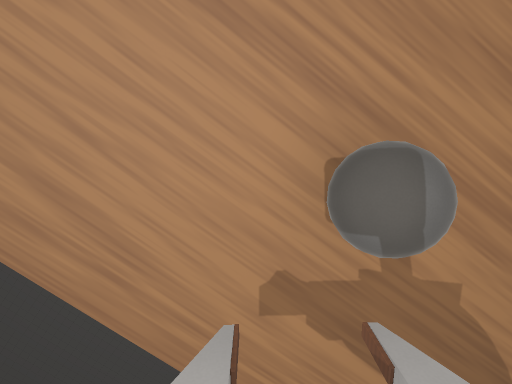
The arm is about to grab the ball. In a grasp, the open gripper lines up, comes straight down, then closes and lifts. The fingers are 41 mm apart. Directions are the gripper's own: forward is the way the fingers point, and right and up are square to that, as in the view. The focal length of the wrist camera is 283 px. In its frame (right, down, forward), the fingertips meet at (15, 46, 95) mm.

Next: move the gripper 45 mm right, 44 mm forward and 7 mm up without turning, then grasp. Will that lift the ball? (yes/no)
no

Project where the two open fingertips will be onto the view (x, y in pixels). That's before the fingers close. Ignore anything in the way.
(336, 253) and (420, 252)
